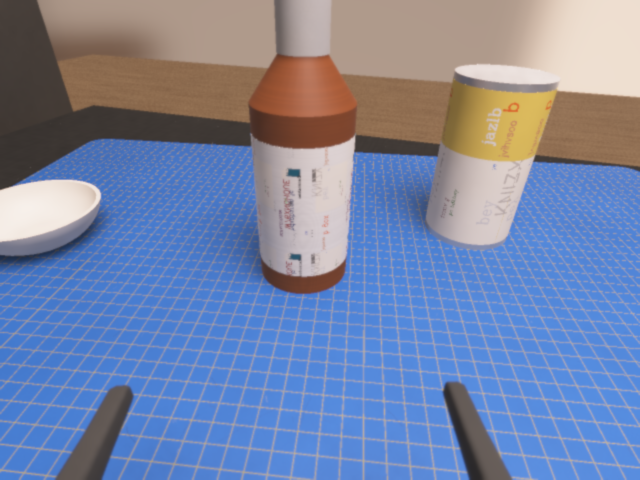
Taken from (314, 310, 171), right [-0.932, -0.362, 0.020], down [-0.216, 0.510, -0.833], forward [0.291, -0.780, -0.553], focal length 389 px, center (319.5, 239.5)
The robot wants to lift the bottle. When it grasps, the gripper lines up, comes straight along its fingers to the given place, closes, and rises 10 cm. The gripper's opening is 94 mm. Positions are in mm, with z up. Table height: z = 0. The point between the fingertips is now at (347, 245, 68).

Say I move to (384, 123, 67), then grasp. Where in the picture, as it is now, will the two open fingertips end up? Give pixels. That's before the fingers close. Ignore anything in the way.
(238, 198) and (401, 198)

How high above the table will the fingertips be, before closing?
67 mm

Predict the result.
A finger catches its edge, and pushes it aside.
